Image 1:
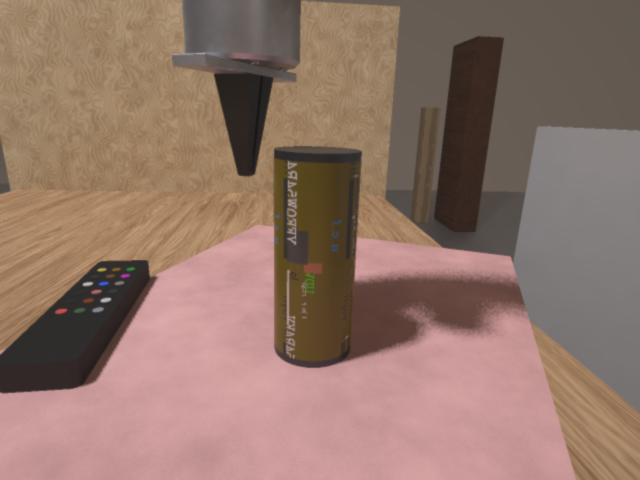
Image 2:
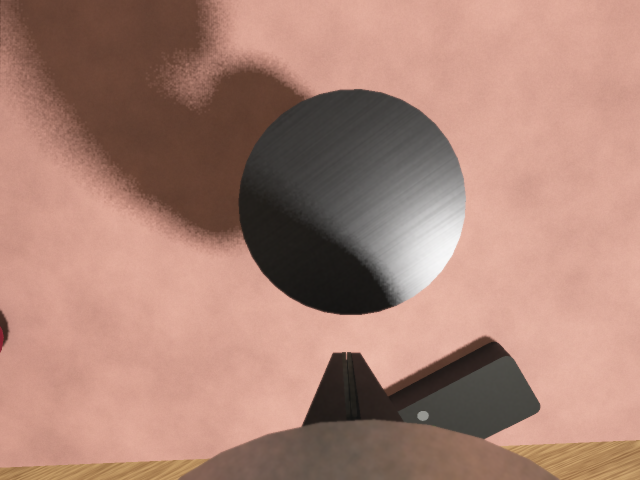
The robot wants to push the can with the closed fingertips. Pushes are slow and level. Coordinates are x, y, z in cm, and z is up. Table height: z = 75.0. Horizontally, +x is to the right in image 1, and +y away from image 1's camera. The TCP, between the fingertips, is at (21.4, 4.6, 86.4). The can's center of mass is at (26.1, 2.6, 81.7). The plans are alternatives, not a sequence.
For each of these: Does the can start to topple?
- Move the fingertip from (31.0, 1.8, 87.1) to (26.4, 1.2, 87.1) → Yes
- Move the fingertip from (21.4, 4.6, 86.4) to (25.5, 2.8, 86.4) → Yes
